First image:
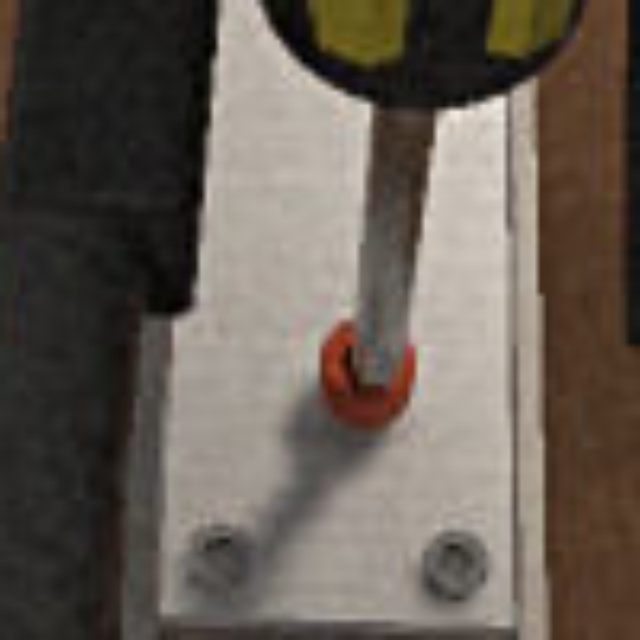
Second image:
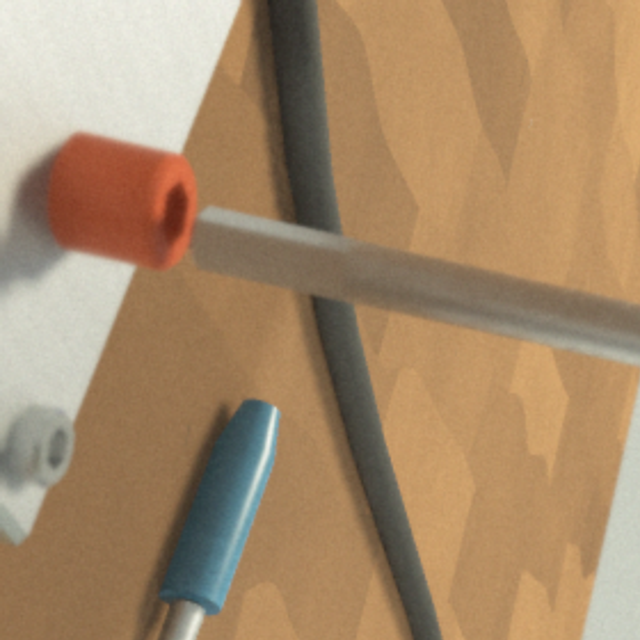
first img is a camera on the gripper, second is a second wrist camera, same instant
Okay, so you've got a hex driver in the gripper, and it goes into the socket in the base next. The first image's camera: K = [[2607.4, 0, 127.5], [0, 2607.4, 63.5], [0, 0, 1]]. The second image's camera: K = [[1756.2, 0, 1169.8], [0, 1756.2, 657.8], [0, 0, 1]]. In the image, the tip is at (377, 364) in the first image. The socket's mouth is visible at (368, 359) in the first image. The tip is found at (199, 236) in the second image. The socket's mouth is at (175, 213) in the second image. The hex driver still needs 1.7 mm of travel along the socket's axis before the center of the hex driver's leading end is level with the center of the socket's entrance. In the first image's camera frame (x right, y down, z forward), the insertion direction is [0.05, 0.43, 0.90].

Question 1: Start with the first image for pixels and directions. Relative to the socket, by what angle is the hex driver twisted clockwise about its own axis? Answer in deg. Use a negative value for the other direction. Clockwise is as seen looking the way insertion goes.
3
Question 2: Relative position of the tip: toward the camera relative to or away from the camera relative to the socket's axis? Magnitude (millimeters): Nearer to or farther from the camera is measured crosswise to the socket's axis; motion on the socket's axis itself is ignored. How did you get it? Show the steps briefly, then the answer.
The first image: tip at (377, 364), socket at (368, 359)
The second image: tip at (199, 236), socket at (175, 213)
Let g be the gap along the axis, d the offset away from the first image's camera, and s the offset to the right in the first image
s ≈ 0.8 mm
In the first image it looks -0.3 mm out along the axis: 0.33 g + 0.94 d = -0.3
In the second image it looks 1.6 mm out along the axis: 0.94 g + 0.19 d + 0.27 s = 1.6
Solving: g = 1.7 mm, d = -0.9 mm
So: 0.9 mm toward
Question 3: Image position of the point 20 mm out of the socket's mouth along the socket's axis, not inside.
(376, 273)
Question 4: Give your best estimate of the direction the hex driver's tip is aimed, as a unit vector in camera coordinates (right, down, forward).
[0.05, 0.43, 0.90]
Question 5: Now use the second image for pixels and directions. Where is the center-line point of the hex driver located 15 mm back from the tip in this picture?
(427, 287)
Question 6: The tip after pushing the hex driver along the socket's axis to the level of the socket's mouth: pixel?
(173, 230)
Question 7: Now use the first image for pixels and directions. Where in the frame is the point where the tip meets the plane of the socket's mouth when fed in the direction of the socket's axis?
(376, 370)
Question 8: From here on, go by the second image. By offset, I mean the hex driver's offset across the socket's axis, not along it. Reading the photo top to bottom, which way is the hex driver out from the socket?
Toward the bottom
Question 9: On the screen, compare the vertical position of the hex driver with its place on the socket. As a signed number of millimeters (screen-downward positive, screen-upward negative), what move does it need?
-1.2 mm
